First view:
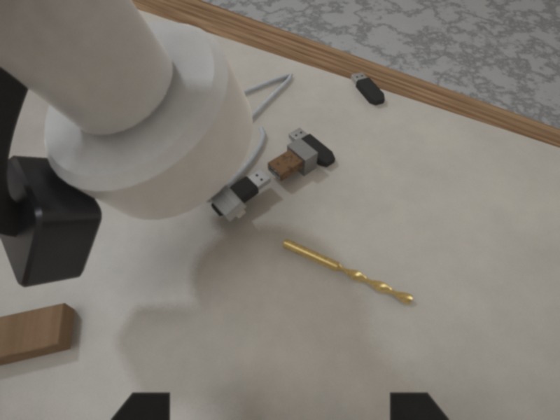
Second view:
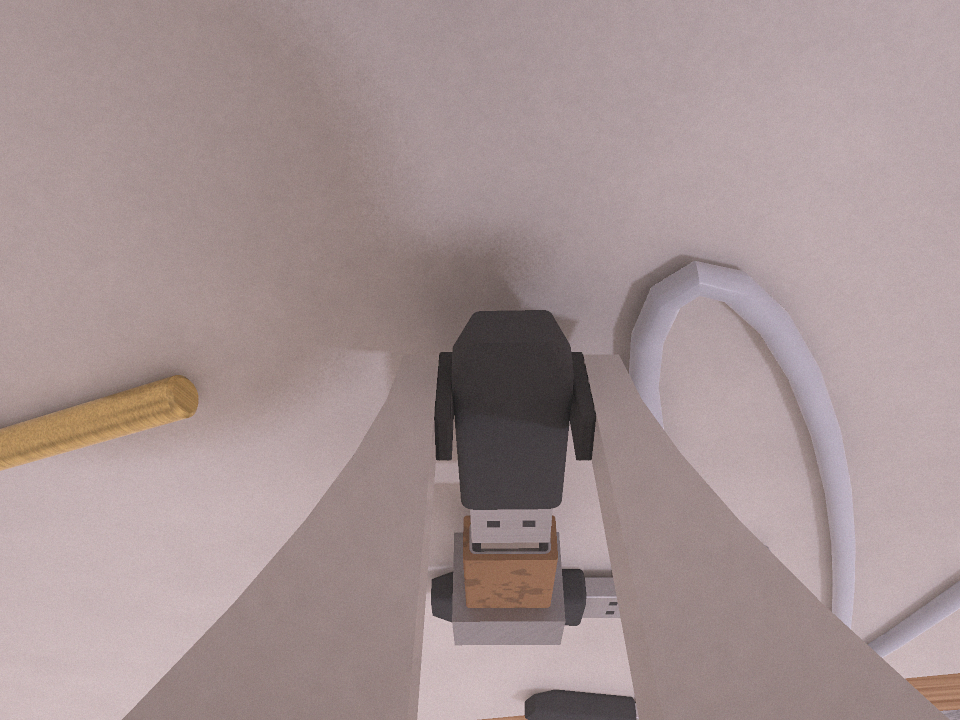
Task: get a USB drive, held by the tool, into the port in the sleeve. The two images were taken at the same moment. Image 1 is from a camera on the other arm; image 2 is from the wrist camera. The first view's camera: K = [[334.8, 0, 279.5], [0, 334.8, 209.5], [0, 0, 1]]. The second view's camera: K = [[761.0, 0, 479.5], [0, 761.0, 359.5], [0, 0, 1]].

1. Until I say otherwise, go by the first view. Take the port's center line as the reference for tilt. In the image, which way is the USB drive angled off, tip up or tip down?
Tip up
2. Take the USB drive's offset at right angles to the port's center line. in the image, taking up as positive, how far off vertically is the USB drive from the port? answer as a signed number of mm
+1.5 mm
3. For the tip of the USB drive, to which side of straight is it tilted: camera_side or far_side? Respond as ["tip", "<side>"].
["tip", "camera_side"]
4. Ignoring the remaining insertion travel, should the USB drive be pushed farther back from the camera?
Yes.
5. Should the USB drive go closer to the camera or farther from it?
Farther
